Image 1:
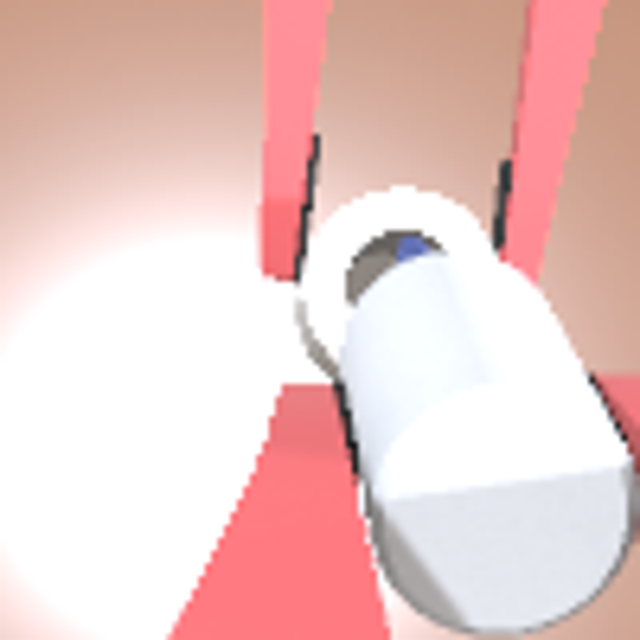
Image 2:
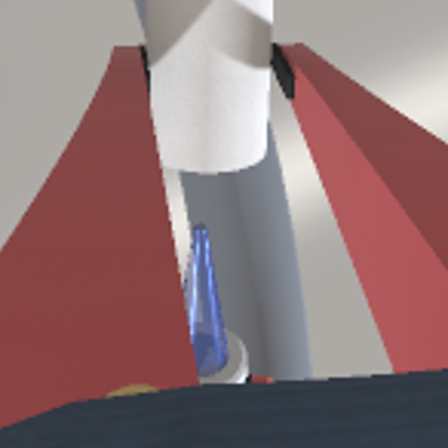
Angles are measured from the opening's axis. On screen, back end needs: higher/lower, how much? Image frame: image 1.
Higher, 19°
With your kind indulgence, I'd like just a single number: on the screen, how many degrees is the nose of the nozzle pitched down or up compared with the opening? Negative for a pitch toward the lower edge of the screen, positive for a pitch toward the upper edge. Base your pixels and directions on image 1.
+19°
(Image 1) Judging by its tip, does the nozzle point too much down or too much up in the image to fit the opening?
up
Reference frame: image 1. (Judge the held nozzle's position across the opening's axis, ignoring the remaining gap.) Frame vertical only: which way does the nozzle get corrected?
Toward the bottom
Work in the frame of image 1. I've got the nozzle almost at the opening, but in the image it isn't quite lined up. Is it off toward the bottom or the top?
top
